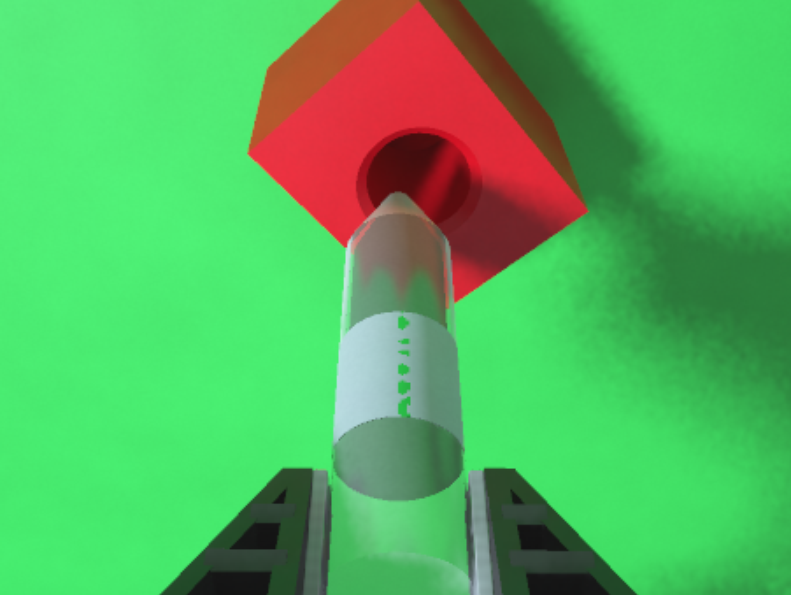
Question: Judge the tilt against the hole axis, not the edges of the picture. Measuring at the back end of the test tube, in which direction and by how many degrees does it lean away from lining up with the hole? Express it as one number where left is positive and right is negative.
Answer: +2°

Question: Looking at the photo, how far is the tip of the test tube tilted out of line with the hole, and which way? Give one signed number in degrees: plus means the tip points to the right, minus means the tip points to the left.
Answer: 2°

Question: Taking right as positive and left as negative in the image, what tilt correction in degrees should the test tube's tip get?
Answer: -2°

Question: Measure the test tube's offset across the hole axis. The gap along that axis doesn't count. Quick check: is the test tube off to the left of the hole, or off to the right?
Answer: It's off to the left.

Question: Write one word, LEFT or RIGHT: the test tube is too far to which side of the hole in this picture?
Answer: LEFT

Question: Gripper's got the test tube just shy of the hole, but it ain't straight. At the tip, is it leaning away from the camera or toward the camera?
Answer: Toward

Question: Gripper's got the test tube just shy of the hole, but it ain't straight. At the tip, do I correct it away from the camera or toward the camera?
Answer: Away

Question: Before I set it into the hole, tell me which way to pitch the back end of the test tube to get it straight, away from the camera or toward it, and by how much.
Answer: Toward the camera by 6°
